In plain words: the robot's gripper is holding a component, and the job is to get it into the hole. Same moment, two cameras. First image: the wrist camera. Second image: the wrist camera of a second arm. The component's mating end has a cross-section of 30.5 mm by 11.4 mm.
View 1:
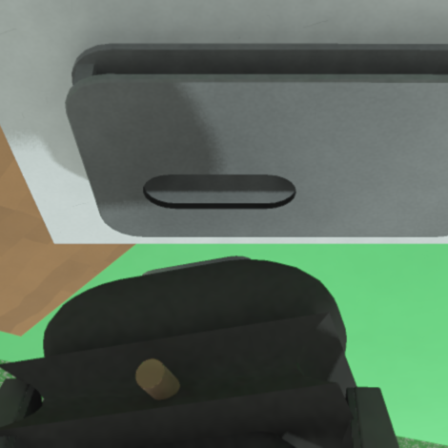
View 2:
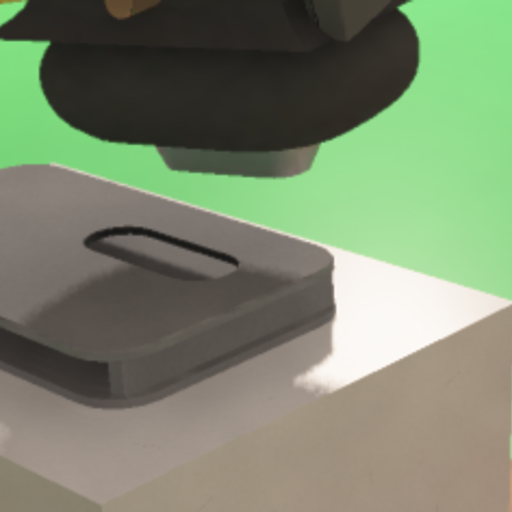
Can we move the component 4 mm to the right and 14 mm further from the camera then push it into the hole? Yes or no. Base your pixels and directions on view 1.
No. That move goes the wrong way. Tilt the component's back end 3 degrees to the left, pivoting on its leading end. Twist it 14 degrees clockwise, as seen from its back end. Shift the component 4 mm to the right and 14 mm nearer to the camera. Then guide it straight in.
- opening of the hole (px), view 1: (219, 192)
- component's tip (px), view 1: (198, 273)
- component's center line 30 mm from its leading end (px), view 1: (199, 415)
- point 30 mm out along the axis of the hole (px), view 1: (214, 329)
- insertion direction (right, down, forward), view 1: [0.00, -0.80, 0.59]
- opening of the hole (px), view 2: (159, 252)
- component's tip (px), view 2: (237, 166)
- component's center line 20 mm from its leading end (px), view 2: (224, 37)
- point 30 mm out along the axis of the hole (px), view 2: (142, 62)
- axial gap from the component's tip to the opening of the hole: 11 mm
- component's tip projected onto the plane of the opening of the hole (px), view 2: (242, 234)
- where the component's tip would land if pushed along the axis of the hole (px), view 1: (200, 228)
